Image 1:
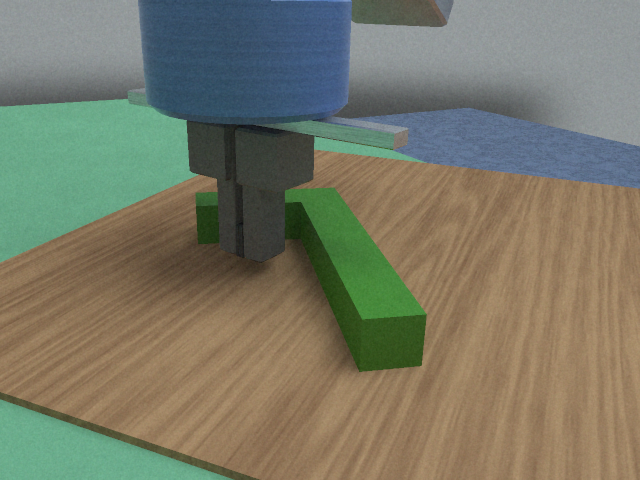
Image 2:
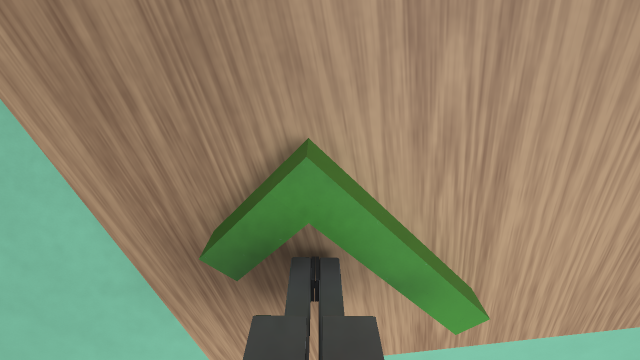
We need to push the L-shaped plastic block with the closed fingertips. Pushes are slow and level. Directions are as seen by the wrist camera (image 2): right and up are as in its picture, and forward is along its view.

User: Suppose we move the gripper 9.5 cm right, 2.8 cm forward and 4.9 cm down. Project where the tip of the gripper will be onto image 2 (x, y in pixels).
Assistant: (469, 331)

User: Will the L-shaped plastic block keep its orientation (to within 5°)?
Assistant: Yes
